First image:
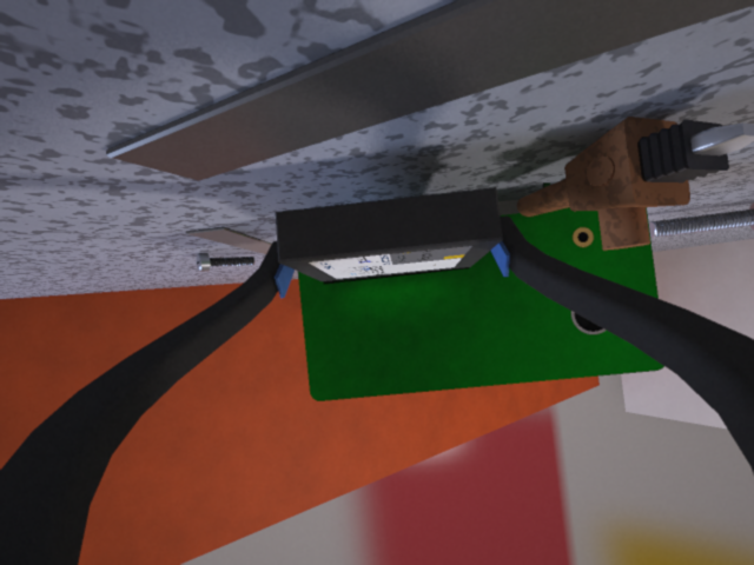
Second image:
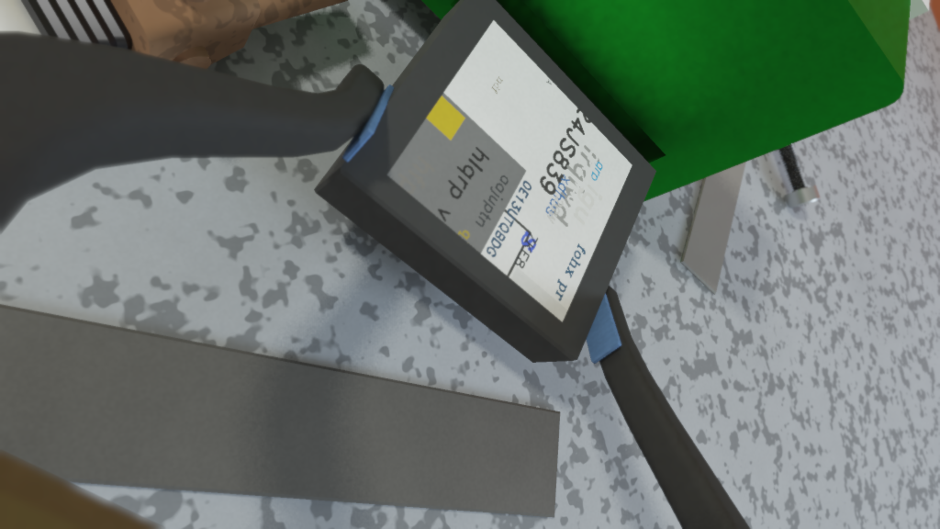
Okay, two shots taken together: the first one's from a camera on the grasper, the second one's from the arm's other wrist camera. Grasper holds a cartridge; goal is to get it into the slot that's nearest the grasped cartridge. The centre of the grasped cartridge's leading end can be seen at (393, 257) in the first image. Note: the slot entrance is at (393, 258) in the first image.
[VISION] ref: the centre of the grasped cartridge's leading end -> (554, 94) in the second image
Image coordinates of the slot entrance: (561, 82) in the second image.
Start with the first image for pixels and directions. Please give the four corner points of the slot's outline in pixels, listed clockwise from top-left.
(319, 248), (465, 232), (469, 268), (323, 284)
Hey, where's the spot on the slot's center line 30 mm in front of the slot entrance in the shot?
(391, 250)
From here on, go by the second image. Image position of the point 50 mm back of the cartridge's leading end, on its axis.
(457, 266)
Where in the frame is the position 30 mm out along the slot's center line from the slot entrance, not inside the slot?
(513, 171)
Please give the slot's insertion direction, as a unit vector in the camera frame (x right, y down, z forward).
[0.40, -0.77, 0.49]
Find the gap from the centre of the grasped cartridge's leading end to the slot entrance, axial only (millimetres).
4.4 mm
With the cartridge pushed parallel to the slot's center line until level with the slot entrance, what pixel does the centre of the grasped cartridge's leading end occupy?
(561, 83)
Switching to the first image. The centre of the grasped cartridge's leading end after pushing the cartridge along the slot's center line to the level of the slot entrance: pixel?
(393, 258)
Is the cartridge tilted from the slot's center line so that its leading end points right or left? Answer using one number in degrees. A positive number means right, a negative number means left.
1
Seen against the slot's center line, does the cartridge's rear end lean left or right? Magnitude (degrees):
left, 1°
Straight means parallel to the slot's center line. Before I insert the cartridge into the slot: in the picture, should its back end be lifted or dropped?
Dropped
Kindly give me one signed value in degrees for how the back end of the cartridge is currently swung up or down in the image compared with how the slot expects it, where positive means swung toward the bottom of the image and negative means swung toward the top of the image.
-4°
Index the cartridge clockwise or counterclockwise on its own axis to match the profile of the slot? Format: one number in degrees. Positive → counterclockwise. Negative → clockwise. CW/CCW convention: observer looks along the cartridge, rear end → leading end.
1
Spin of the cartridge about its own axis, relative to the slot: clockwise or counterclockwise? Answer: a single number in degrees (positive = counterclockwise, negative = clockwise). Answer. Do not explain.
-1
